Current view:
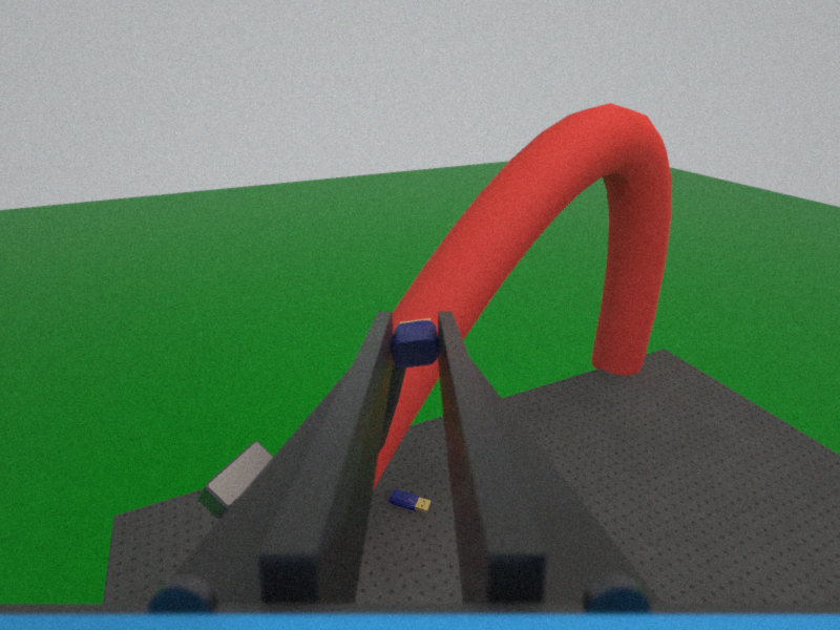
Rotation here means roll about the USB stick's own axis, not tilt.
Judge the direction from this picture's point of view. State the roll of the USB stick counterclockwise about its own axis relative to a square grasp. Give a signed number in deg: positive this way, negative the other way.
+7.9
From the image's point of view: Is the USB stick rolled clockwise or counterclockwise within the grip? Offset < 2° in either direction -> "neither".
counterclockwise
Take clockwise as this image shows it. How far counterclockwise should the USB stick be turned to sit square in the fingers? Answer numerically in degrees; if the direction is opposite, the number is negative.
-7.9
